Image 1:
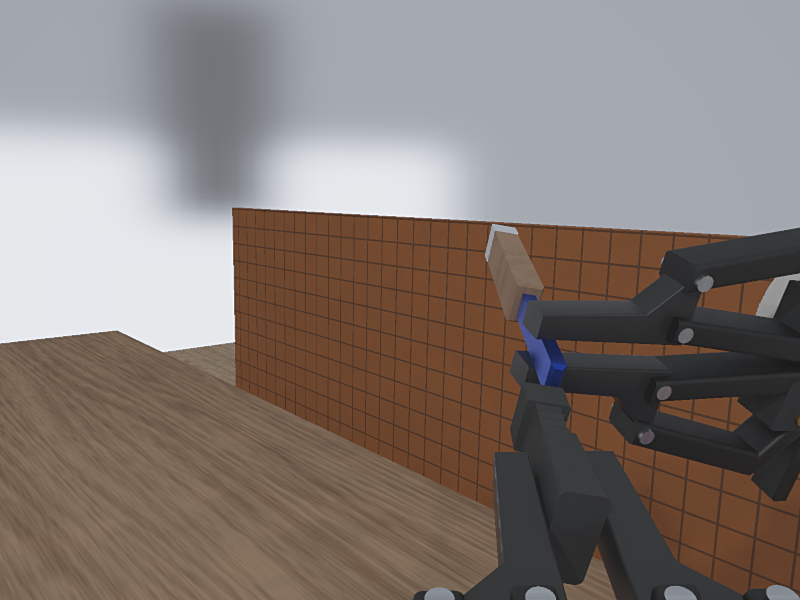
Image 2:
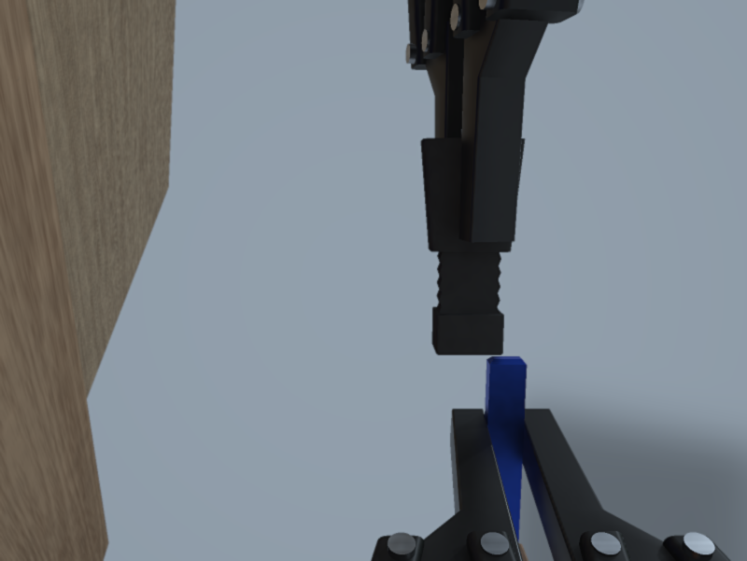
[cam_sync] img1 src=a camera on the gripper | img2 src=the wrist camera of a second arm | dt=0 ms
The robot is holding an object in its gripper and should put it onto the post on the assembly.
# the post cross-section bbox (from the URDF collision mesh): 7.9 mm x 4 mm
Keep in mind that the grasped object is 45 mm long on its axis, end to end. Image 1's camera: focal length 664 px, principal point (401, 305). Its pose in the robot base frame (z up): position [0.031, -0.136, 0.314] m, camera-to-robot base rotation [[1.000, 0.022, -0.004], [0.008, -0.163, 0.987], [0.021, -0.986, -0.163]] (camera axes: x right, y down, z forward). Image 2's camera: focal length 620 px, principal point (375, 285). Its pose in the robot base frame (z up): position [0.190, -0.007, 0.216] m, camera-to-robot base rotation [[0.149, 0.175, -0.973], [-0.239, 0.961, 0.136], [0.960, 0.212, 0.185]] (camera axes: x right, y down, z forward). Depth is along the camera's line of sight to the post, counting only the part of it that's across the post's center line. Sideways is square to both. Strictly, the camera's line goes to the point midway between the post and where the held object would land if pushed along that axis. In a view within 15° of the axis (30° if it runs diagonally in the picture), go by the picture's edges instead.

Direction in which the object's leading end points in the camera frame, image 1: [0.04, -0.39, 0.92]
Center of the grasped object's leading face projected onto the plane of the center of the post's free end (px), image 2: (466, 353)
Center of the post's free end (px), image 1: (555, 380)
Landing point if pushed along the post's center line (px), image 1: (535, 407)
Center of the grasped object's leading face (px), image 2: (466, 349)
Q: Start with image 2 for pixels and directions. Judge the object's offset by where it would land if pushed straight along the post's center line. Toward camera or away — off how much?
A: 1.3 mm away from the camera.
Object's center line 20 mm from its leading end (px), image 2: (468, 258)
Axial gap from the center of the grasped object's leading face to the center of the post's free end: 0.9 mm
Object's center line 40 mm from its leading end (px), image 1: (567, 522)
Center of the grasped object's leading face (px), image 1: (536, 409)
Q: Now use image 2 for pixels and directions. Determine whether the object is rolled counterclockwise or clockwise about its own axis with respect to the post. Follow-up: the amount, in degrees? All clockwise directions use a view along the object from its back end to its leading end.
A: Counterclockwise, 1°
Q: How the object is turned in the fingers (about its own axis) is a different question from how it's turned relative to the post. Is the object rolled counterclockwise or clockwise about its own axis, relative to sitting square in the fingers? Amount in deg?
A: Clockwise, 11°
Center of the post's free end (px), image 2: (506, 357)
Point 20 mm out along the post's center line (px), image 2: (510, 265)
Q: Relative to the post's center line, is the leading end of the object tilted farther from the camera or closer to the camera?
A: Closer
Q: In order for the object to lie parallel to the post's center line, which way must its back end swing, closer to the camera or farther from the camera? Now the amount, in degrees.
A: Closer, 2°
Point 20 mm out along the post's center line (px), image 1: (574, 426)
